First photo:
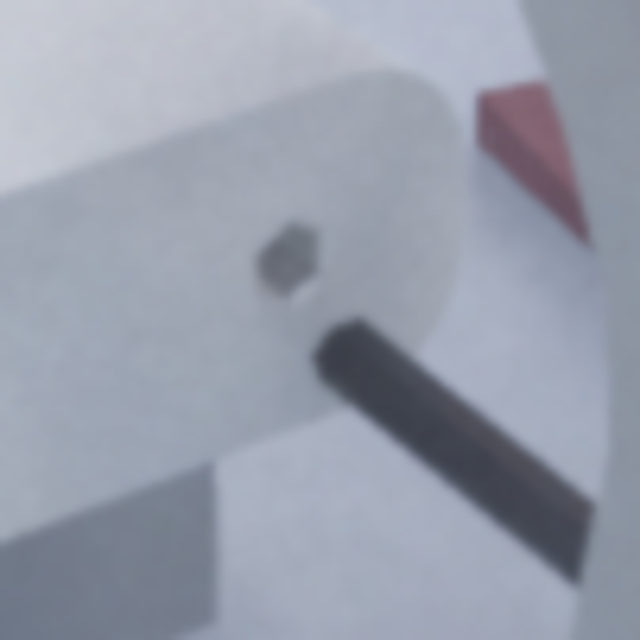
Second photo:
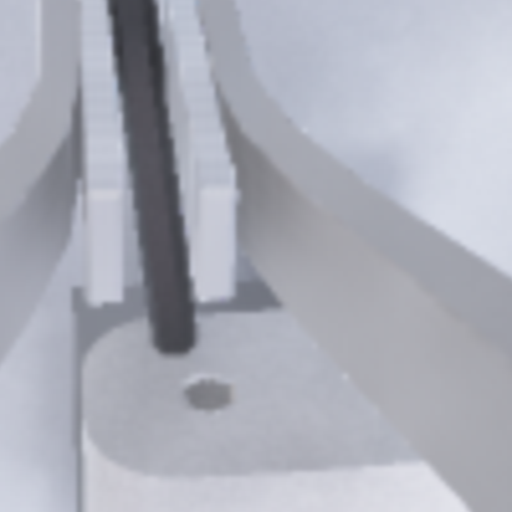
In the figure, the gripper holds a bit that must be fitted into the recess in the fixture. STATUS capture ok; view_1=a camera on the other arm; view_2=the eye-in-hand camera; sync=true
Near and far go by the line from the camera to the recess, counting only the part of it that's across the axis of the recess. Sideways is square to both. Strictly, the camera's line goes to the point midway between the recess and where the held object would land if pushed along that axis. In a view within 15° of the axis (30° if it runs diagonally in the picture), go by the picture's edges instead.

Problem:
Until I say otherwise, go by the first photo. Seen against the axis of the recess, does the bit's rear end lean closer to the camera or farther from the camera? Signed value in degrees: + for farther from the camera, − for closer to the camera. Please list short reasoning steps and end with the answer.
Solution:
Leading end at (336, 346)
10 mm back along its center line: (457, 443)
If it were straight, that would be at (444, 427)
The difference has a component of 22.8 px farther from the camera
At about 12.48 px/mm, that's 22.8 / 12.48 = 1.8 mm
Its rear end leans asin(1.8 / 10) = 10° that way, so its leading end points closer to the camera
So: +10

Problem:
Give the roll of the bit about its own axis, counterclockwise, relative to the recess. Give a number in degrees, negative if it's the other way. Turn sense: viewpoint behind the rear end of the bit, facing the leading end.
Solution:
+22

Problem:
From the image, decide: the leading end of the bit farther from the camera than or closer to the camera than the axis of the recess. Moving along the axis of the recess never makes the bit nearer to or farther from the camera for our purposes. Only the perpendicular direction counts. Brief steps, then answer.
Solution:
The first photo: leading end at (336, 346), recess at (293, 265)
The second photo: leading end at (175, 346), recess at (208, 392)
Let g be the gap along the axis, d the offset away from the first photo's camera, and s the offset downward in the first photo
s ≈ 2.1 mm
In the first photo it looks 4.6 mm out along the axis: 0.71 g + 0.71 d - 0.01 s = 4.6
In the second photo it looks -3.2 mm across the axis (right is positive): -0.76 d + 0.65 s = -3.2
Solving: g = 0.5 mm, d = 6.0 mm
So: farther
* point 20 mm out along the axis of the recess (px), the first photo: (519, 431)
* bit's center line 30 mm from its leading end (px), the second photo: (139, 60)
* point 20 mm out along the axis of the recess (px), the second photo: (214, 225)
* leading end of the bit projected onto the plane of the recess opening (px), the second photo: (175, 349)
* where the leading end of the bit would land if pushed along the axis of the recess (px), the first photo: (331, 342)

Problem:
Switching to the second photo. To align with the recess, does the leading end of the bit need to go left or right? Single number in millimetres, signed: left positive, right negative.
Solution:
-3.1

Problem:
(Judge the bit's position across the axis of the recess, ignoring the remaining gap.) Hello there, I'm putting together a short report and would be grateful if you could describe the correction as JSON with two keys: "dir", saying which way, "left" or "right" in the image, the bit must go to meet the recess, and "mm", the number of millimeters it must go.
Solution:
{"dir": "right", "mm": 3.1}
